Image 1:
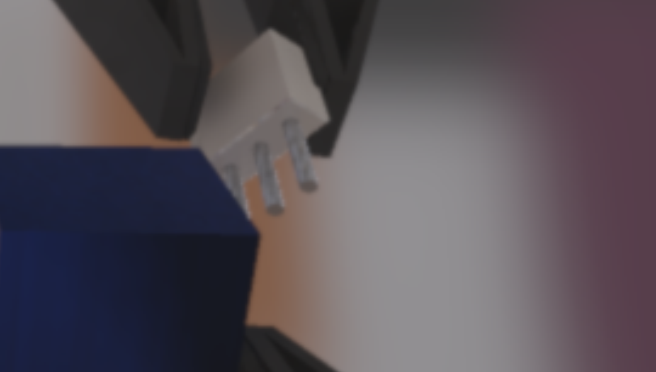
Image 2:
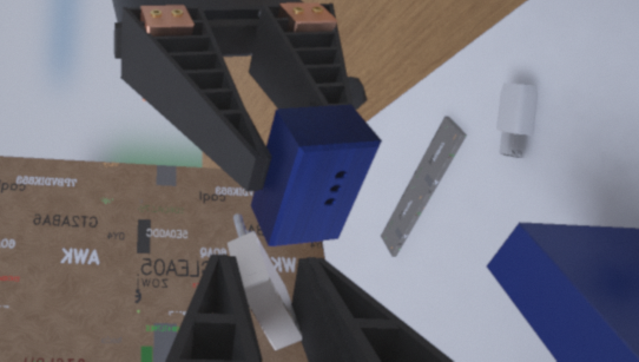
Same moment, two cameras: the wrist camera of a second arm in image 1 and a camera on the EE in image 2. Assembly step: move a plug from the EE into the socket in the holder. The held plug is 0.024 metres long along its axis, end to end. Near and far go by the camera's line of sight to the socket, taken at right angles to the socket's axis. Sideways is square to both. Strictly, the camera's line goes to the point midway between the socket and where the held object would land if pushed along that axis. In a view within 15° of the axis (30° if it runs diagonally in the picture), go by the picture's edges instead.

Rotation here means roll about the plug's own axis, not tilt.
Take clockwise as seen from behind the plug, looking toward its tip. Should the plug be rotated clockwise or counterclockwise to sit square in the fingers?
Clockwise
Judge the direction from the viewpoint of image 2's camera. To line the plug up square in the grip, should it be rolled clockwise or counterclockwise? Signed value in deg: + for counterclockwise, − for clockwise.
-31
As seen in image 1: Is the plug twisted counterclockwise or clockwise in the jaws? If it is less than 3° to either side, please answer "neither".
Clockwise
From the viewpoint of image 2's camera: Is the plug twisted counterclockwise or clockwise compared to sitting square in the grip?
Counterclockwise
